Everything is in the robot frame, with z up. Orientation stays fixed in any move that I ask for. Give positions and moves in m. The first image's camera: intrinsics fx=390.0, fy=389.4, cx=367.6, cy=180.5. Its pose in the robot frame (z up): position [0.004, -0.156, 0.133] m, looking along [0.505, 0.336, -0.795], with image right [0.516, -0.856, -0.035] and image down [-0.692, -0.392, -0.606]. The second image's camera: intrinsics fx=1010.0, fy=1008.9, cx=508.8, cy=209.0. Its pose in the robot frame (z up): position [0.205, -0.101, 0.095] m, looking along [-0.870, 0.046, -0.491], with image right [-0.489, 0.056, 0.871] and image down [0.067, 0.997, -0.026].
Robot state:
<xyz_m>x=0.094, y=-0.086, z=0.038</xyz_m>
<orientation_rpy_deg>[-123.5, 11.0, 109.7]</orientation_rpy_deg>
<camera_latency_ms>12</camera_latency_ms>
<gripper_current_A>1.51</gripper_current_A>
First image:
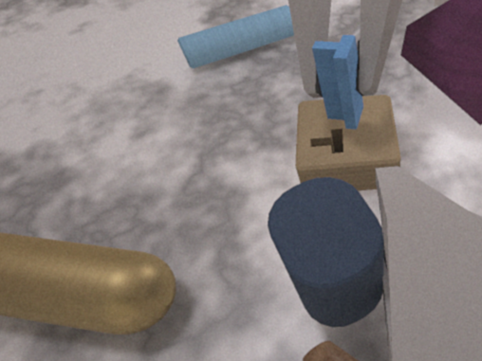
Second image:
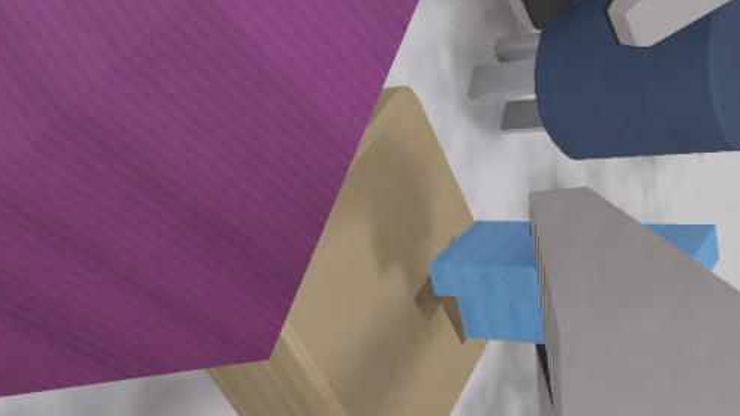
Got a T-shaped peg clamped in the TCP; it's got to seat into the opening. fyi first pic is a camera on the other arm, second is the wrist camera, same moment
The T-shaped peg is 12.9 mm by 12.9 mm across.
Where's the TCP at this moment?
x=0.094, y=-0.086, z=0.038
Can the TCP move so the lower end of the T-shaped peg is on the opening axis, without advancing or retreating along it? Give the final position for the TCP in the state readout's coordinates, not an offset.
x=0.085, y=-0.083, z=0.038
